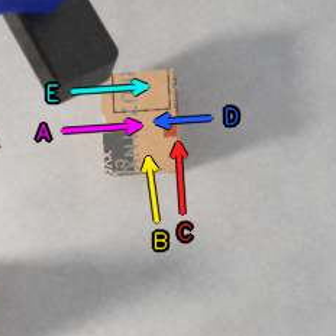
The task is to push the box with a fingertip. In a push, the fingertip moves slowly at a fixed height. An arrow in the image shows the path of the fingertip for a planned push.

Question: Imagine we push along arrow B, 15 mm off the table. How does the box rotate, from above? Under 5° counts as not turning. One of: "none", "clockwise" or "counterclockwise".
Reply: none

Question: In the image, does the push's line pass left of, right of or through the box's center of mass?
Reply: Through it

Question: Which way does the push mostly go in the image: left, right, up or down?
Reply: up

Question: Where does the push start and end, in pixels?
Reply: From [156, 220] to [148, 158]
